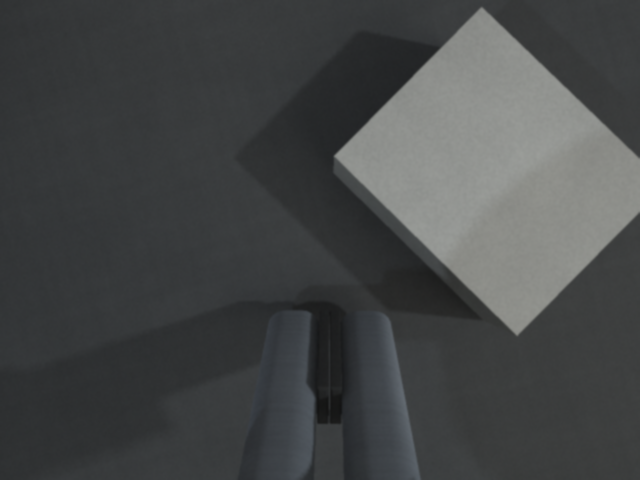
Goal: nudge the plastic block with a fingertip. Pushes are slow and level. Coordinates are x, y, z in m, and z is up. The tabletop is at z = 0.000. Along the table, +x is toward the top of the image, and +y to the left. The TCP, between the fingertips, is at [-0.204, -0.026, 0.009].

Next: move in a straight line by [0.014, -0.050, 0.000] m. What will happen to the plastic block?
It slides, and turns counterclockwise by about 35° (seen from above).

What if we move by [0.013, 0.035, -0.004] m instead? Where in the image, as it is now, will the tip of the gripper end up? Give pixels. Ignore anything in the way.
[192, 272]

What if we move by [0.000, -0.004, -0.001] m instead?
[347, 325]
